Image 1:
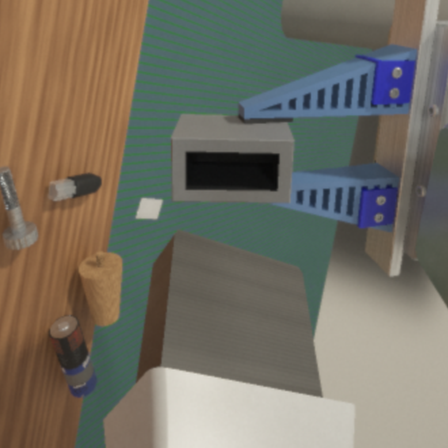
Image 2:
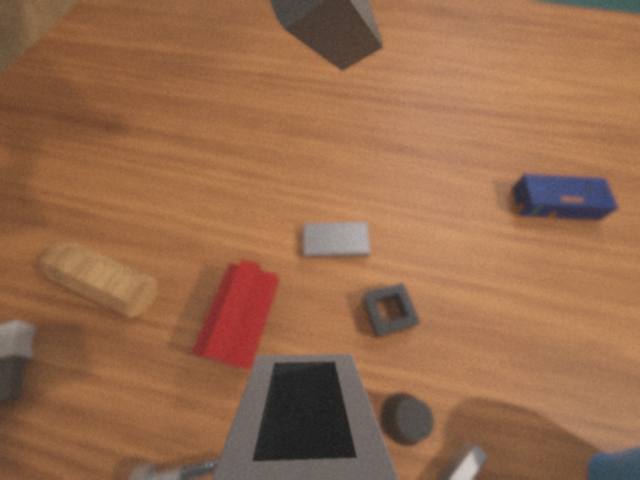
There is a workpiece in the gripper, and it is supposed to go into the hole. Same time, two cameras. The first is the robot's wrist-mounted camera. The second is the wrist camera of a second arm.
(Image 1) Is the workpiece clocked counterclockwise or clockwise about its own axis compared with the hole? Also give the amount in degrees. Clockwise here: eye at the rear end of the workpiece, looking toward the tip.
Clockwise, 27°

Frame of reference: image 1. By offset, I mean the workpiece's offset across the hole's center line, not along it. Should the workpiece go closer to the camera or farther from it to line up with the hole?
Farther

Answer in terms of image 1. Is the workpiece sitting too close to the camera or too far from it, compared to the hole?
Too close

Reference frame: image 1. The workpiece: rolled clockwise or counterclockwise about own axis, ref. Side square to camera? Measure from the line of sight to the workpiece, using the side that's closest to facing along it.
Clockwise

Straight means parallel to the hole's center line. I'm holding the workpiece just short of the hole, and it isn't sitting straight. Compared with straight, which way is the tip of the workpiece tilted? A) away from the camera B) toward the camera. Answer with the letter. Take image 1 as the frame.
B

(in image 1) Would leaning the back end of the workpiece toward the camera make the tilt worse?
No
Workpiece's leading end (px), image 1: [229, 262]
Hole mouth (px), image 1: [232, 171]
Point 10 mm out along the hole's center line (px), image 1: [232, 183]
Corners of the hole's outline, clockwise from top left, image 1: [185, 151], [279, 153], [277, 191], [185, 189]
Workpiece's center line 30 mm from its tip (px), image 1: [232, 440]
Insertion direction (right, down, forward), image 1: [-0.05, -0.28, 0.96]
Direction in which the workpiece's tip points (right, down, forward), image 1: [-0.06, -0.60, 0.80]
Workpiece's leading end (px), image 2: [342, 40]
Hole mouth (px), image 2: [304, 397]
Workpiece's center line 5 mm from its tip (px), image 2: [332, 11]
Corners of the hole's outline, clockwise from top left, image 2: [274, 362], [335, 361], [357, 458], [251, 461]
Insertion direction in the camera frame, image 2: [0.00, 1.00, 0.04]
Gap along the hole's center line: 63.1 mm
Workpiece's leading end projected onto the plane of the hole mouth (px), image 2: [341, 396]
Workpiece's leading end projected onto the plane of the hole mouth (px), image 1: [232, 152]

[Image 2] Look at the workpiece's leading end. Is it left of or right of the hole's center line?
Right

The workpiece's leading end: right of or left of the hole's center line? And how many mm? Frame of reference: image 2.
Right, 6.6 mm
